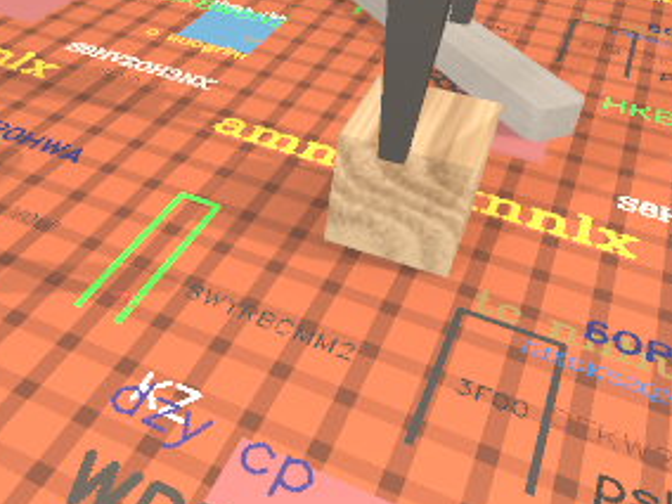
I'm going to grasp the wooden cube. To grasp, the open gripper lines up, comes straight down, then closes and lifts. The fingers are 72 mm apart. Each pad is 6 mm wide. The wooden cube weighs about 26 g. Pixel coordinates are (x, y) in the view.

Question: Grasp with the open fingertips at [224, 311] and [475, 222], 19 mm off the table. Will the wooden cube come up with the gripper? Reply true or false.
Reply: false
